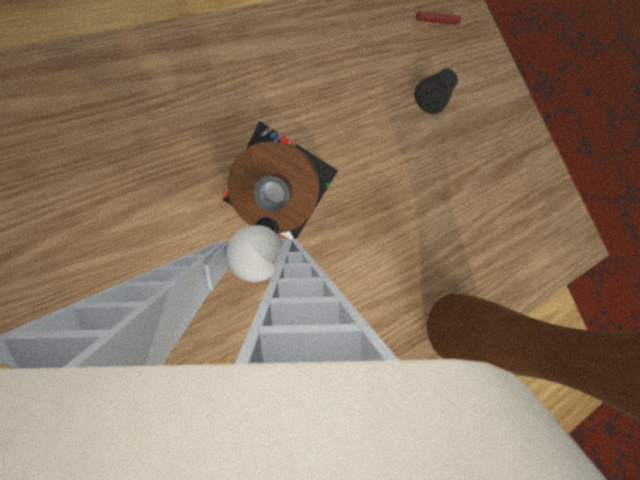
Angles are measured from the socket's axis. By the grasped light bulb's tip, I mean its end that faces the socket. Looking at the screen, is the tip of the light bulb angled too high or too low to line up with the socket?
Too high
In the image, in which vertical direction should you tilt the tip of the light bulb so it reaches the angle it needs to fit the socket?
Down
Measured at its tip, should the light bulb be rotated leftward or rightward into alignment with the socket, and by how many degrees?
Rightward, 2°
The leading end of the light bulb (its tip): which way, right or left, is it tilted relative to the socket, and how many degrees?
Left, 2°
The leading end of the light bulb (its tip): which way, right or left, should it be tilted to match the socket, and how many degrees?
Right, 2°
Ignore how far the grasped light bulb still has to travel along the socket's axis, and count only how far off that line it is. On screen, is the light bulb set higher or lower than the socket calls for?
lower
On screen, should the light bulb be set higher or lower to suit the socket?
higher
